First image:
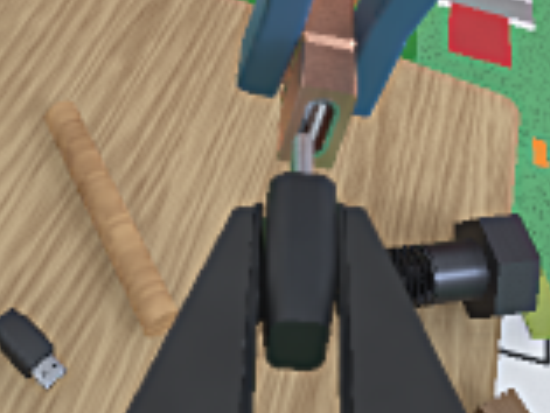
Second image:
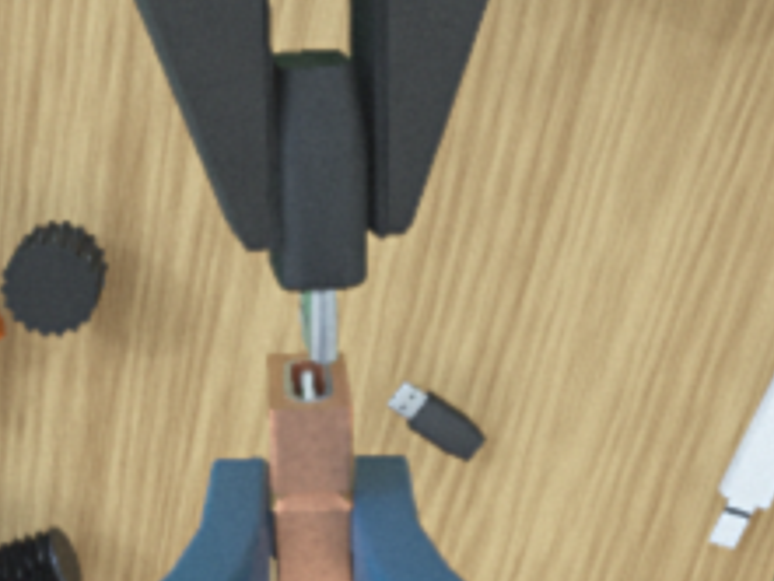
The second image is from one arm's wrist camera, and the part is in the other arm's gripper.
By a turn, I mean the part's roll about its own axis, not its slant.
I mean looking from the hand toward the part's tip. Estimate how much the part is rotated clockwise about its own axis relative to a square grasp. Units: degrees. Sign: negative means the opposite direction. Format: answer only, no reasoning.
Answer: +6
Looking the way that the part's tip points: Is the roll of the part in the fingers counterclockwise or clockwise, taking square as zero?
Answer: Clockwise
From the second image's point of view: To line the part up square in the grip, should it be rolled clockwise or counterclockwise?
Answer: Counterclockwise
